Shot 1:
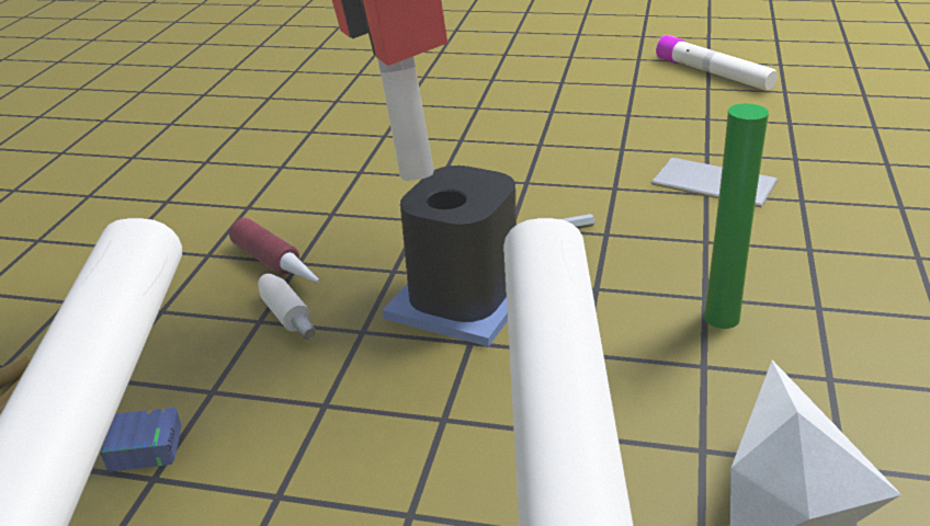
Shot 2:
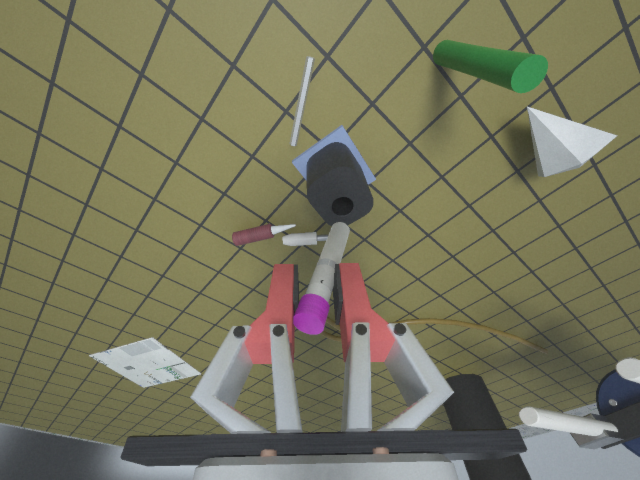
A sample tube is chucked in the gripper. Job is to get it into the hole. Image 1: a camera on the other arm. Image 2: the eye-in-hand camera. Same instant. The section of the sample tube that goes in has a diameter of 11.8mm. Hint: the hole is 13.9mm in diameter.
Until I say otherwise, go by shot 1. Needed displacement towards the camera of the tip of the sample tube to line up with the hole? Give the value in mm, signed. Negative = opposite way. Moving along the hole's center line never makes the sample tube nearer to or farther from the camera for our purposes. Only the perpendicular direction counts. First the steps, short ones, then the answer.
Shot 1: tip at (417, 176), hole at (446, 199)
Shot 2: tip at (340, 229), hole at (342, 207)
Let g be the gap along the axis, d the offset away from shot 1's camera, and s the offset to the right in shot 1
s ≈ -9.4 mm
In shot 1 it looks 8.4 mm out along the axis: 0.87 g + 0.48 d + 0.01 s = 8.4
In shot 2 it looks 13.4 mm out along the axis: 0.54 g - 0.52 d - 0.66 s = 13.4
Solving: g = 11.1 mm, d = -2.4 mm
=> -2.4

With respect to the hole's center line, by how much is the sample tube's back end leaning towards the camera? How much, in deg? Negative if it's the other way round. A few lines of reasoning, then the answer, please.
If it were straight, the sample tube would be seen about 63° from end-on
It's seen about 79° from end-on
Its back end leans 79 - 63 = 16° farther from the camera, so its tip points closer to the camera
=> -16

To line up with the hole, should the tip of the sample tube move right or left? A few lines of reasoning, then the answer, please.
Tip at (417, 176), hole at (446, 199)
Gap along the axis ≈ 11.0 mm
Pushed straight in, it lands at (419, 204)
Its miss has a component of 26.9 px left
Scale that way ≈ 2.85 px/mm
Offset = 26.9 / 2.85 = 9.4 mm
=> Right

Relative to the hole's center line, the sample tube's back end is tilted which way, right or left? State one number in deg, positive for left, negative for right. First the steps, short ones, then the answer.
Tip at (417, 176)
30 mm back along its center line: (401, 89)
If it were straight, that would be at (410, 95)
The difference has a component of 9.2 px left
At about 3.03 px/mm, that's 9.2 / 3.03 = 3.0 mm
Its back end leans asin(3.0 / 30) = 6° that way, so its tip points right
=> 6
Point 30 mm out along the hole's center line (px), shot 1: (441, 120)
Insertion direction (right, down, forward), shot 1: [0.04, 0.84, 0.54]
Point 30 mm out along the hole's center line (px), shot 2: (348, 235)
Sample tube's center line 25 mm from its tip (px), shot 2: (332, 253)
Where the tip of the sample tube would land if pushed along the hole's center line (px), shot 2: (339, 219)

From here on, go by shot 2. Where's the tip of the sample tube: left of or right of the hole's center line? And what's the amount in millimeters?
3.8 mm left

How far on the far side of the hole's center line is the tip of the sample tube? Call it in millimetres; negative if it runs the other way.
9.0

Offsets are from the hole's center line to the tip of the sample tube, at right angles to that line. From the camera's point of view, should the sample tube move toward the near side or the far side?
Toward the near side.
